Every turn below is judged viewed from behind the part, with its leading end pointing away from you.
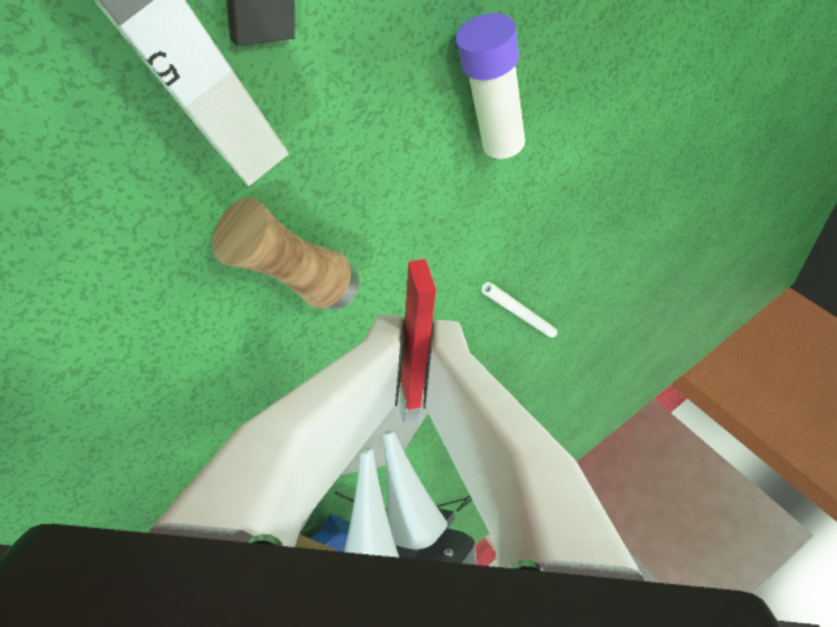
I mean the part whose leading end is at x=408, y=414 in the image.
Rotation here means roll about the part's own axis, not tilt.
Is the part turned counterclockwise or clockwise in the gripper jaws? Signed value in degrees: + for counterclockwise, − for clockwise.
19
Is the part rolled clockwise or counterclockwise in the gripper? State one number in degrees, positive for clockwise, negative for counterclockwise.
-19
